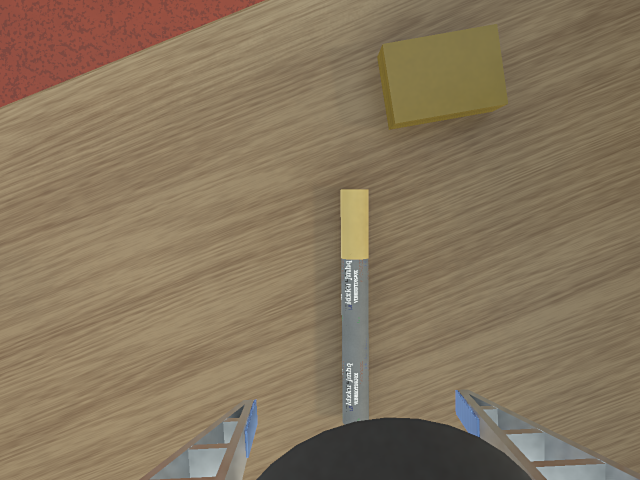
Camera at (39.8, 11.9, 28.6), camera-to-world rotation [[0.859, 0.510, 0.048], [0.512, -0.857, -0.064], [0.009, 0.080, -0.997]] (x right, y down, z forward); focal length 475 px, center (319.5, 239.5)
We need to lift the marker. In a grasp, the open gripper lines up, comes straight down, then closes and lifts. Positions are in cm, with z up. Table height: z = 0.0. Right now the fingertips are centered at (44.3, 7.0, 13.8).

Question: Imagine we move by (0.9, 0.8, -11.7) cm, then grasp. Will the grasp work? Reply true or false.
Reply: false
